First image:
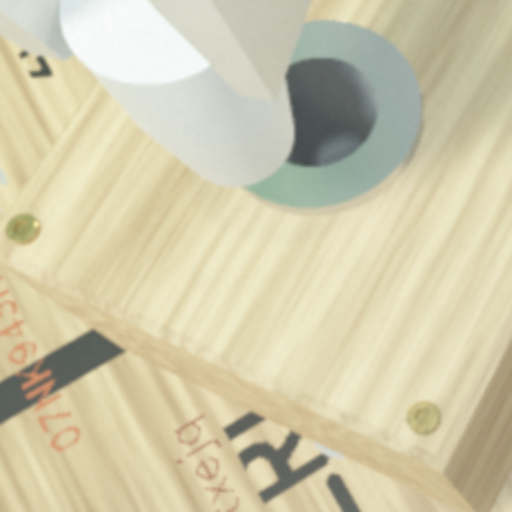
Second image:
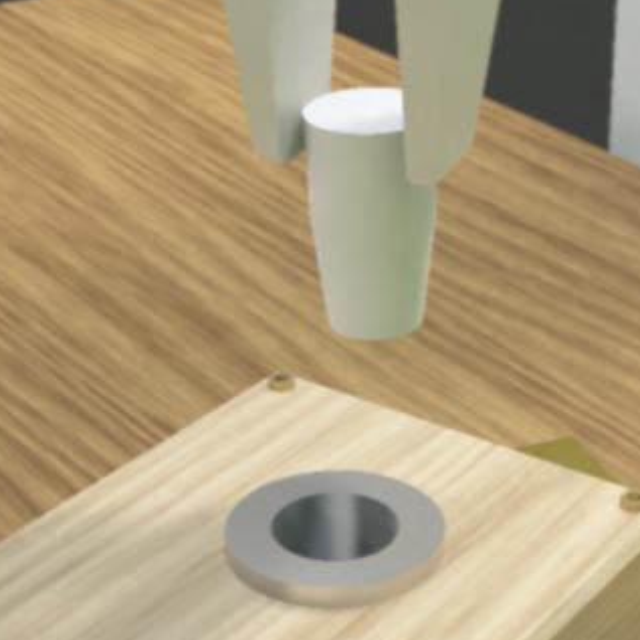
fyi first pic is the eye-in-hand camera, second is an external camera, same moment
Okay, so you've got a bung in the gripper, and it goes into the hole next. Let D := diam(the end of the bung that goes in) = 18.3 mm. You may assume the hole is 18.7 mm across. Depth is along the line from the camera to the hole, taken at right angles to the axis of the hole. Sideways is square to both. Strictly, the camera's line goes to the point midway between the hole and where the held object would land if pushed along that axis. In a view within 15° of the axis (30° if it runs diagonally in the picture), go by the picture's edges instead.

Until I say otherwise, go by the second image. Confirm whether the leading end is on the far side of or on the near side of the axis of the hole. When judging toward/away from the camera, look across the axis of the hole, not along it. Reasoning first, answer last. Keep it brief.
The second image: leading end at (375, 319), hole at (335, 525)
The first image: leading end at (239, 137), hole at (316, 111)
Let g be the gap along the axis, d the offset away from the second image's camera, and s the offset to the right in the second image
s ≈ 5.6 mm
In the second image it looks 29.9 mm out along the axis: 0.85 g + 0.53 d - 0.01 s = 29.9
In the first image it looks 1.3 mm out along the axis: 0.49 g - 0.83 d + 0.28 s = 1.3
Solving: g = 25.6 mm, d = 15.4 mm
So: far side
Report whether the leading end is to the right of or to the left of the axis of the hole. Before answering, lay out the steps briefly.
Leading end at (375, 319), hole at (335, 525)
Gap along the axis ≈ 25.7 mm
Pushed straight in, it lands at (373, 471)
Its miss has a component of 37.5 px right
Scale that way ≈ 6.73 px/mm
Offset = 37.5 / 6.73 = 5.6 mm
So: right
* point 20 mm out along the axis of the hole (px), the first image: (283, 47)
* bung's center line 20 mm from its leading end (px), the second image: (372, 195)
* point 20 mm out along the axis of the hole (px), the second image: (336, 403)
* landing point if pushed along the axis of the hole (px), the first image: (289, 209)
